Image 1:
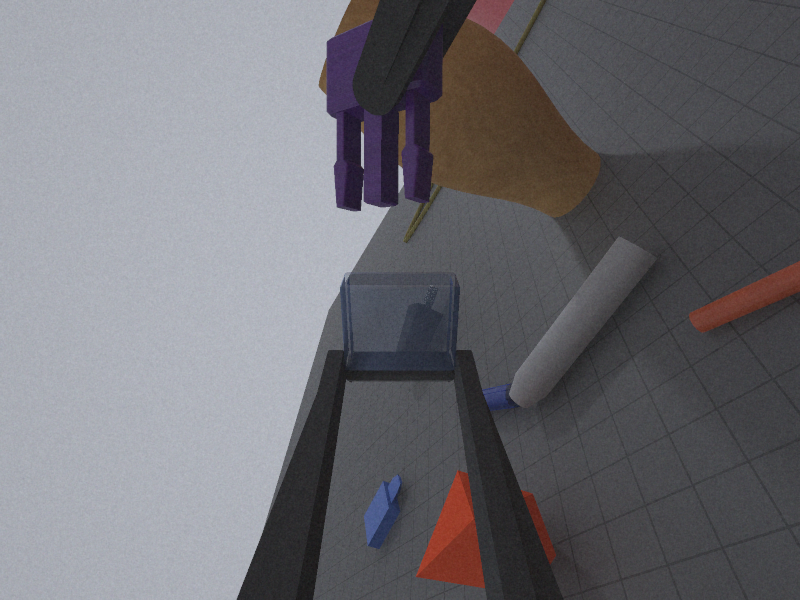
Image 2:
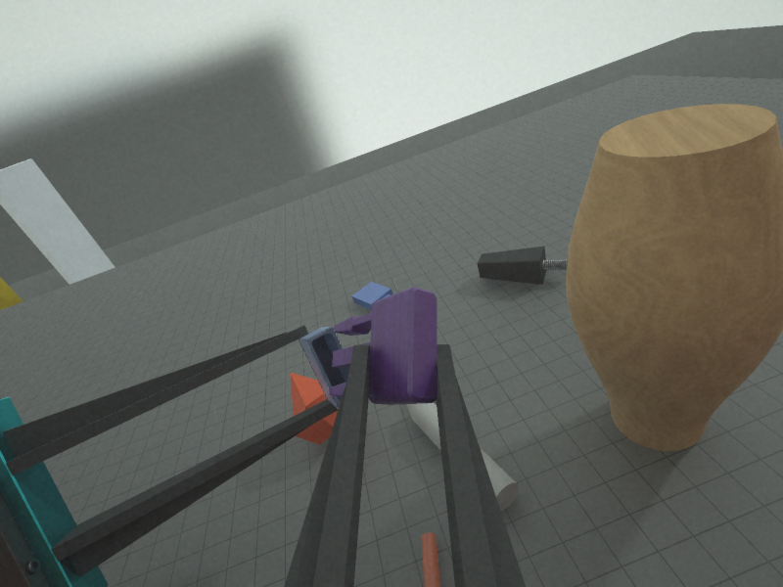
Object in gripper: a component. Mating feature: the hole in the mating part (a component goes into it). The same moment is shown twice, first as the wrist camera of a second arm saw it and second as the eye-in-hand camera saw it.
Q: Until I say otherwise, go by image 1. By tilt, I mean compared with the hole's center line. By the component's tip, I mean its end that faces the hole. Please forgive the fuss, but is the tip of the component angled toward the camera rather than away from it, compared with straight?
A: Yes
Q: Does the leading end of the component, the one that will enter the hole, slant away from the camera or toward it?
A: toward
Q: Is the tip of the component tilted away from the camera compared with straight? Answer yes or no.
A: no
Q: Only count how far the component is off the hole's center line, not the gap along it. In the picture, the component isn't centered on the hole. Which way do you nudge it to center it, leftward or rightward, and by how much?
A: Rightward, 4.6 mm
